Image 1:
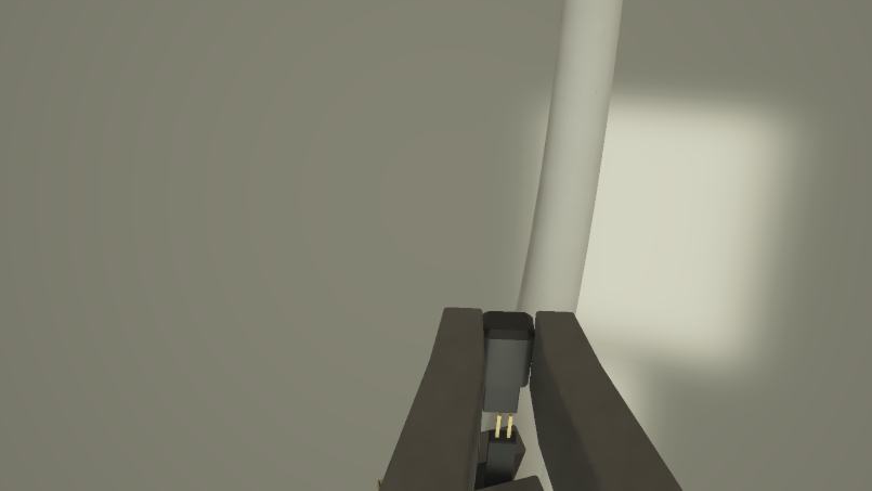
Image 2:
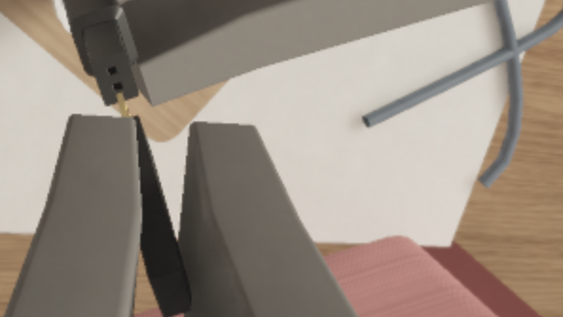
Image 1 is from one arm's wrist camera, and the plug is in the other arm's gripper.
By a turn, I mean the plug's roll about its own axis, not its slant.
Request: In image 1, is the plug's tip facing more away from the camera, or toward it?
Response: toward
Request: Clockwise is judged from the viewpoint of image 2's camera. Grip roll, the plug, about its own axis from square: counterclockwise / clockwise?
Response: counterclockwise
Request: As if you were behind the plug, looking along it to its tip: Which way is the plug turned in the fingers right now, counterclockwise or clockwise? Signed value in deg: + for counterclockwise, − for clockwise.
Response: 21
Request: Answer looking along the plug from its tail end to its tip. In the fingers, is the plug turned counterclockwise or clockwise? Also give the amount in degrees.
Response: counterclockwise, 21°
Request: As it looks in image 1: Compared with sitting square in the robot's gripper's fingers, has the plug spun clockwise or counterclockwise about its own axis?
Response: clockwise
